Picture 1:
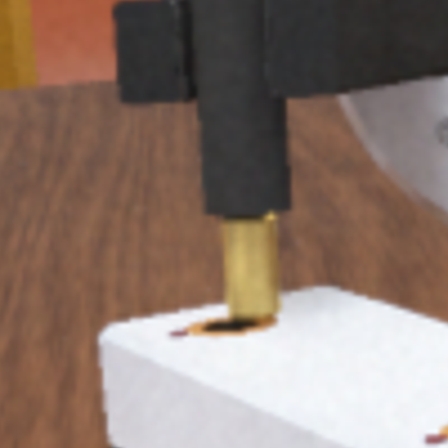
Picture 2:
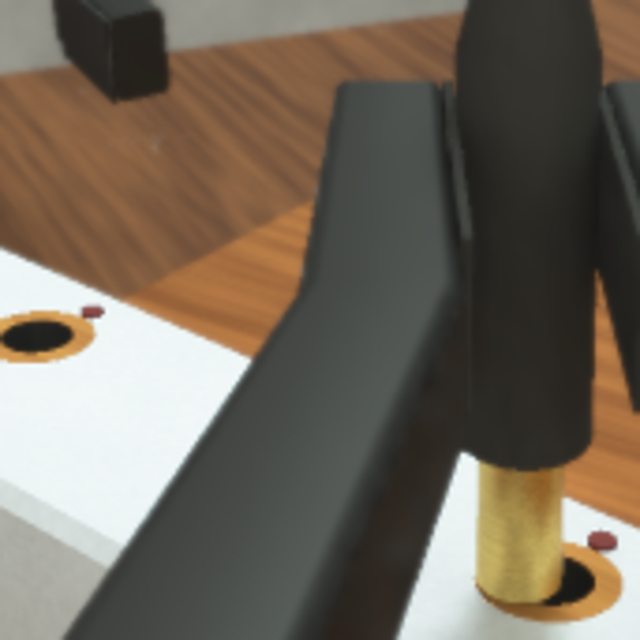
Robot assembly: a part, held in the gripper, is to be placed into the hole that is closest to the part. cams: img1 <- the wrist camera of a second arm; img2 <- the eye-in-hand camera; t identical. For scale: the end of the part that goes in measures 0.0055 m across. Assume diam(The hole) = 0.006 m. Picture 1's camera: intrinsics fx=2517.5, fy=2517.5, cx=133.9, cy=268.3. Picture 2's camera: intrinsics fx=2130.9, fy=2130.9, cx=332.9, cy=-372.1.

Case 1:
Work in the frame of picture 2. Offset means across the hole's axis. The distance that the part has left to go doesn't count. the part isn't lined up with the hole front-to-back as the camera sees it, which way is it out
forward, toward the camera

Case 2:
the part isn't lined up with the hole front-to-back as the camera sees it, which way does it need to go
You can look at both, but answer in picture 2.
back, away from the camera

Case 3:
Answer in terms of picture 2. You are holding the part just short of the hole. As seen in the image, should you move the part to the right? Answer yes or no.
Yes

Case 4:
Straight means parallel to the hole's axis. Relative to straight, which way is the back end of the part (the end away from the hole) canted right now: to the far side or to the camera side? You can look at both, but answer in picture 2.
Camera side

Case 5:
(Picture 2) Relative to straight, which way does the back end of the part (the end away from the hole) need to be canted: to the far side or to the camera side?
Far side

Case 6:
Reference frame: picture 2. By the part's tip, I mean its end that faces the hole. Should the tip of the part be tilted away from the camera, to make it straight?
No
